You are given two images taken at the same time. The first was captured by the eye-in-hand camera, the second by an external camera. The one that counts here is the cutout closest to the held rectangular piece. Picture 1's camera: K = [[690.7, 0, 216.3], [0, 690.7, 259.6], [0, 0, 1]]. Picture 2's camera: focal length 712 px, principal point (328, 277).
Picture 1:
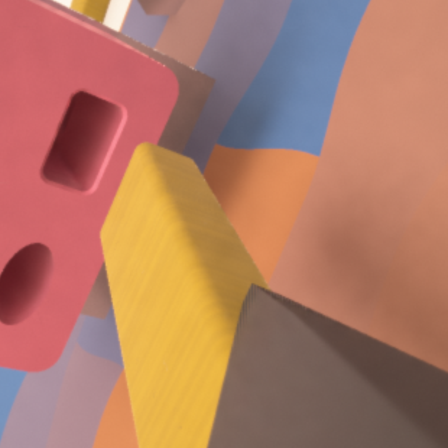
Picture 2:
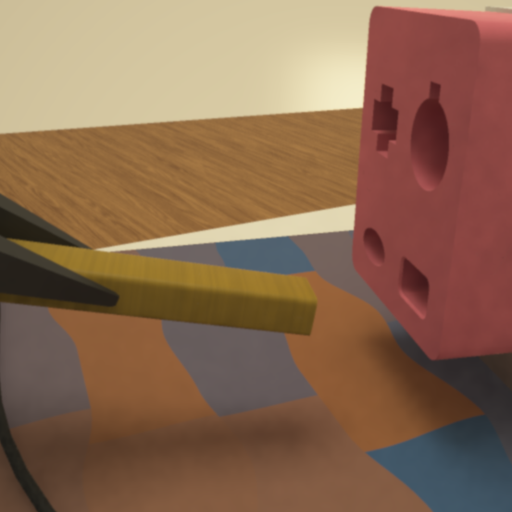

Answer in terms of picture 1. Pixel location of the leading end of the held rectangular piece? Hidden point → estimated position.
(147, 201)

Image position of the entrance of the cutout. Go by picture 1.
(83, 143)

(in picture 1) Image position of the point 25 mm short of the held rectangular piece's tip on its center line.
(164, 246)

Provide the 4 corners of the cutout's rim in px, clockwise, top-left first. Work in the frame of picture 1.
(77, 88), (127, 109), (90, 195), (39, 178)

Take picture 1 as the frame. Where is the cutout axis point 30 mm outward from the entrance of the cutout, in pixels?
(112, 177)

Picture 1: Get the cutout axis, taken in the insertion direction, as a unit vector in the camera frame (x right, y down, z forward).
[-0.40, -0.42, 0.81]

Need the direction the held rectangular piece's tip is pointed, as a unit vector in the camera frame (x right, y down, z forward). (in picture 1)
[-0.22, -0.45, 0.87]

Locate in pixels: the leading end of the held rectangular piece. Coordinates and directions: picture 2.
(307, 305)

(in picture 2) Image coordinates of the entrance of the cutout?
(412, 286)

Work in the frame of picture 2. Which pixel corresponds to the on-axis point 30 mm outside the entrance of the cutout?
(342, 291)

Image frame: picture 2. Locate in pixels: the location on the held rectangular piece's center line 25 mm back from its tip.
(244, 298)

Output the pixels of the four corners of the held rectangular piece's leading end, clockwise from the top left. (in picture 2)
(305, 275), (318, 300), (309, 338), (297, 310)

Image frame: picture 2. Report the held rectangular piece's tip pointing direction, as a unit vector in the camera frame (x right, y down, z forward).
[0.96, 0.13, 0.26]

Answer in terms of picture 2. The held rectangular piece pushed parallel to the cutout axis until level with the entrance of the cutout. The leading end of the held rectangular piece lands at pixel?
(412, 298)

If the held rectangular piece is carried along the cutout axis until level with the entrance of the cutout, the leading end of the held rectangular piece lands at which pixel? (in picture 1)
(99, 148)

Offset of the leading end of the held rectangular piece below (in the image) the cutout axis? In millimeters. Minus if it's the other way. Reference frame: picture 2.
4.6

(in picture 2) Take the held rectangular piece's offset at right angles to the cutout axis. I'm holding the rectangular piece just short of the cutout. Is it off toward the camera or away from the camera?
It's off away from the camera.

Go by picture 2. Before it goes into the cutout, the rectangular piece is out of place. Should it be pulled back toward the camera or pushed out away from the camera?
Pulled back

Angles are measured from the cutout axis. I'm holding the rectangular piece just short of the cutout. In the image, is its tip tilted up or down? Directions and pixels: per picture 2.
Down

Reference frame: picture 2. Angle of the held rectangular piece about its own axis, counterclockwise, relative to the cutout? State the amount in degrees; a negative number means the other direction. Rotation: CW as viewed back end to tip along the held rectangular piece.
3
